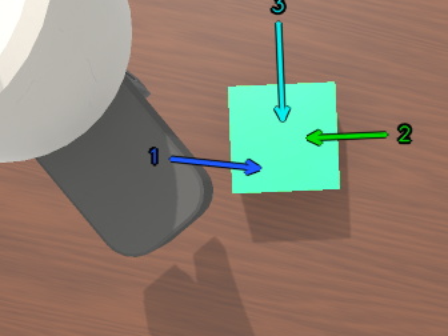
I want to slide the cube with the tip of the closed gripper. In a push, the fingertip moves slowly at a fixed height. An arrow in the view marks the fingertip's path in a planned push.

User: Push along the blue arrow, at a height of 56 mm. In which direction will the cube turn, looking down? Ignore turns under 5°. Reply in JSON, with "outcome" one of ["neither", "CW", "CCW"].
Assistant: {"outcome": "CCW"}
